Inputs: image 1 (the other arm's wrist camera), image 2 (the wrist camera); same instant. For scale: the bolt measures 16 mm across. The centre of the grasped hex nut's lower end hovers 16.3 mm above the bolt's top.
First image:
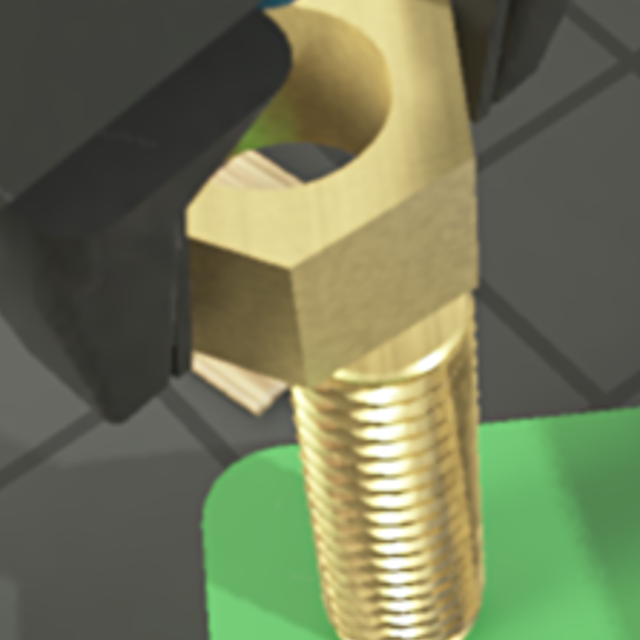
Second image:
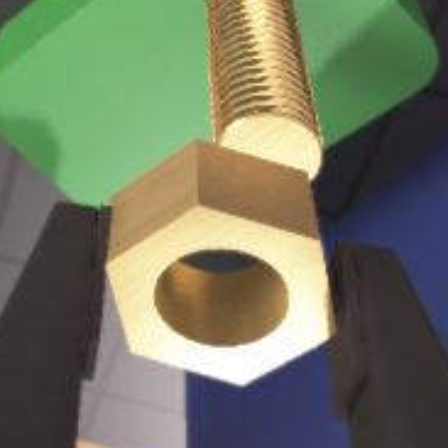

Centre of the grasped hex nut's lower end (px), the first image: (290, 229)
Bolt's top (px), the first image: (375, 301)
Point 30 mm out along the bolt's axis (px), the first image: (348, 24)
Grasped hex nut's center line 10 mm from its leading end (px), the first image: (276, 133)
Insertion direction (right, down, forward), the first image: [0.05, 0.45, 0.89]
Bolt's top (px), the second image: (268, 157)
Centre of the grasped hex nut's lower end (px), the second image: (217, 226)
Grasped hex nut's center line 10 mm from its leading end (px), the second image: (220, 278)
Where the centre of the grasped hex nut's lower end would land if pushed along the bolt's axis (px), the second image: (213, 152)
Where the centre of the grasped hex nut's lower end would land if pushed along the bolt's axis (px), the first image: (310, 364)
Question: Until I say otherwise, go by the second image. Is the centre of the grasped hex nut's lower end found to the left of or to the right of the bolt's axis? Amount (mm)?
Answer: Left, 7.9 mm
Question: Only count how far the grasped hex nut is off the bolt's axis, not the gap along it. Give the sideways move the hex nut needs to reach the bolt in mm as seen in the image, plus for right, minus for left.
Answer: +7.9 mm
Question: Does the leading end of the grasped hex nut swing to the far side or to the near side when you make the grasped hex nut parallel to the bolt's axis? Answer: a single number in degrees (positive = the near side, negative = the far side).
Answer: 0.0
